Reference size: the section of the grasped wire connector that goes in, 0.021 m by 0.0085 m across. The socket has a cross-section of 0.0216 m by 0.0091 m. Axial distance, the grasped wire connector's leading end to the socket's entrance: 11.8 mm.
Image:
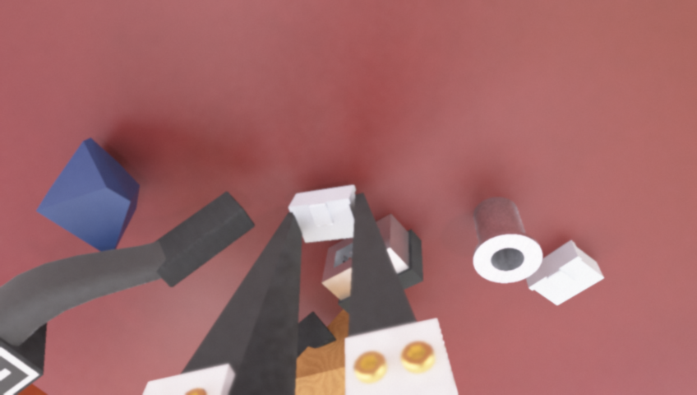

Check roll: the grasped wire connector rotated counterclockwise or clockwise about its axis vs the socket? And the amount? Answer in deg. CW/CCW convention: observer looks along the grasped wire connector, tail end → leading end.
clockwise, 4 degrees
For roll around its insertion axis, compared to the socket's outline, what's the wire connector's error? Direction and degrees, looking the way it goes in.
Clockwise 4°
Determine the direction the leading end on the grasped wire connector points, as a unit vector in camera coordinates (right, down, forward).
[0.29, 0.84, 0.46]
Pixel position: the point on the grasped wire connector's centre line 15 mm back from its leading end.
(322, 198)
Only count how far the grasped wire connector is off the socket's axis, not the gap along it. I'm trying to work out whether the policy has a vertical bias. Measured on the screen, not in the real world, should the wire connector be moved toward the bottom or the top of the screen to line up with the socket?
Top
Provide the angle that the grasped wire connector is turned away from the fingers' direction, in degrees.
90 degrees
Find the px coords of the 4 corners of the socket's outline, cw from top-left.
(336, 251), (379, 228), (378, 244), (333, 267)
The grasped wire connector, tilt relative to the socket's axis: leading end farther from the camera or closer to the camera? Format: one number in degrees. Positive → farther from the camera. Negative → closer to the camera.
+8
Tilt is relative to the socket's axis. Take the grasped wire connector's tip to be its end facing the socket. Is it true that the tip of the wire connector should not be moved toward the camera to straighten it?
No
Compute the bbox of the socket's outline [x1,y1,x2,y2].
[333, 228, 379, 267]
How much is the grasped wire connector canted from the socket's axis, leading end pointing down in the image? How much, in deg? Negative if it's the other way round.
+21
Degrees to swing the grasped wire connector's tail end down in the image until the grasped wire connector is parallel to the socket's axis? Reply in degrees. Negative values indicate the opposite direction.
+21
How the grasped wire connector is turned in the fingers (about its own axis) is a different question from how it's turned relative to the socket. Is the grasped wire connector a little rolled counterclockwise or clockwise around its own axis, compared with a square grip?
clockwise
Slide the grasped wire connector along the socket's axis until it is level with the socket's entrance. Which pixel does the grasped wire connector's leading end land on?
(354, 252)
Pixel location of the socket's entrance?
(356, 248)
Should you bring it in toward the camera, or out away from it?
Out away from it
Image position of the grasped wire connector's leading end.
(334, 232)
